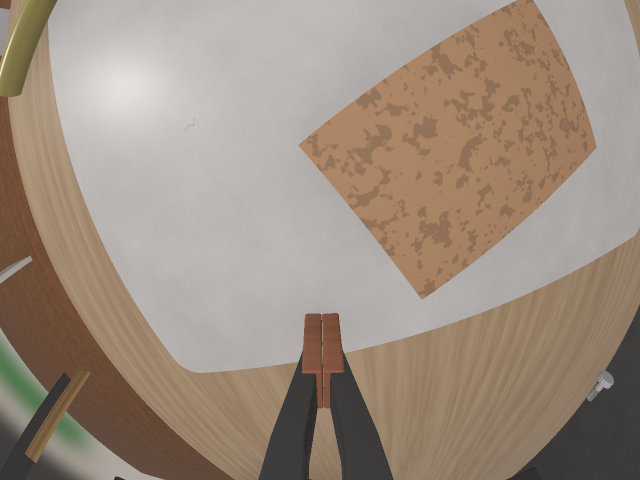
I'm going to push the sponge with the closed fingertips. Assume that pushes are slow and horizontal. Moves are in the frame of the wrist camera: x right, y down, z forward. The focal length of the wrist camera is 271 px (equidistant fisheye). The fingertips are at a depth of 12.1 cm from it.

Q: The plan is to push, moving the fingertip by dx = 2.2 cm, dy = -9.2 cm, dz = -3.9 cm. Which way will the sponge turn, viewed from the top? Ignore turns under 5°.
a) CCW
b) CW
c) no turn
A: b
